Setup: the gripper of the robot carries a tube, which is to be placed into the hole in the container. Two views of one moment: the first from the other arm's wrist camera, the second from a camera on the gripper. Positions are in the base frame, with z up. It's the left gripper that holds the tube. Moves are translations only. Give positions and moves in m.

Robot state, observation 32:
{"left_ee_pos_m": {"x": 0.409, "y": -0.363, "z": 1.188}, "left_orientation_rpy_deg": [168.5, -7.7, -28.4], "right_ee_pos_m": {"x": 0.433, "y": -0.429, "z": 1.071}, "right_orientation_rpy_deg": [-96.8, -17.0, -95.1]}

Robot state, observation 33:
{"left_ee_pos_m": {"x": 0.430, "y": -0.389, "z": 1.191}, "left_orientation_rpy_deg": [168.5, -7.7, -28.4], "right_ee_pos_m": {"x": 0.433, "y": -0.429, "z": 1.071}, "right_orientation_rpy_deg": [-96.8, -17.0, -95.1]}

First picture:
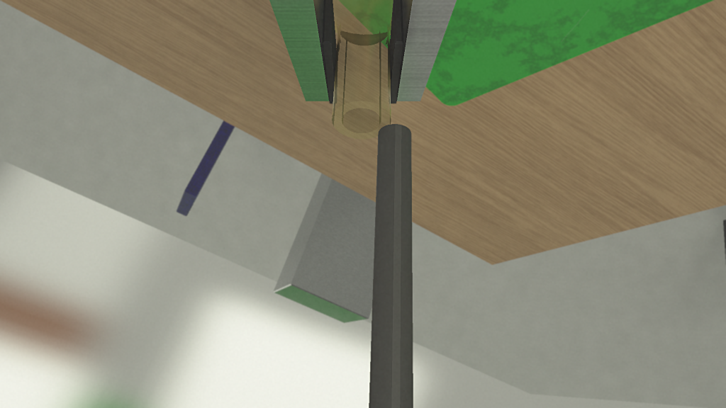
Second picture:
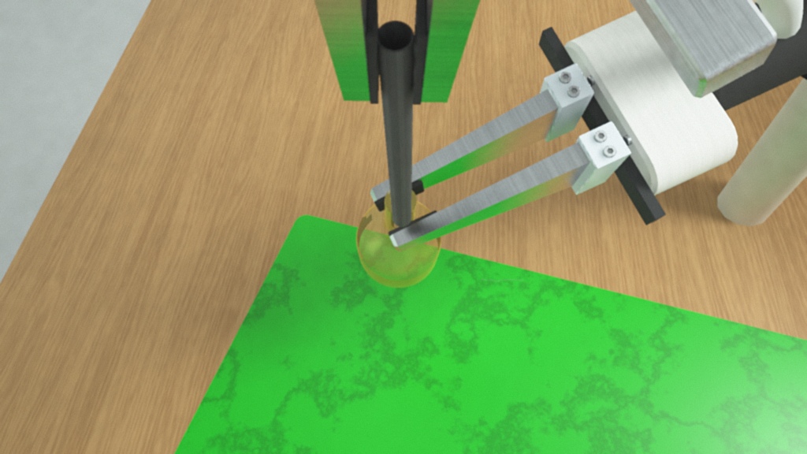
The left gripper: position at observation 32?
{"x": 0.409, "y": -0.363, "z": 1.188}
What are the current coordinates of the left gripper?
{"x": 0.430, "y": -0.389, "z": 1.191}
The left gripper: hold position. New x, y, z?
{"x": 0.430, "y": -0.389, "z": 1.191}
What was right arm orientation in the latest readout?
[-96.8, -17.0, -95.1]
